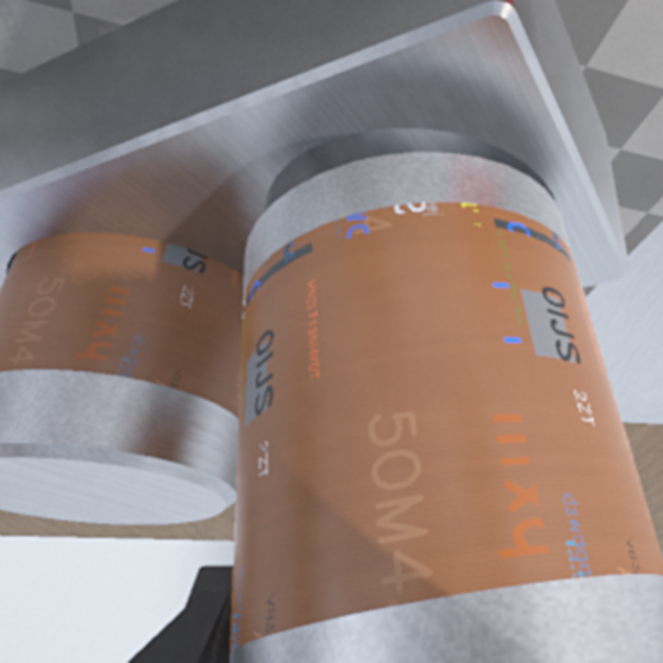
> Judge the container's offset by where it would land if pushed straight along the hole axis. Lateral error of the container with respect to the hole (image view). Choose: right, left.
Left

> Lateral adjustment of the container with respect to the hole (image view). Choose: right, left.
Right

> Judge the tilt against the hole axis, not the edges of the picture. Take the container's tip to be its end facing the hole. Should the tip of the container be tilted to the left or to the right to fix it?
The tip should be tilted to the right.

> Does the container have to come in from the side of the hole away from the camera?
No
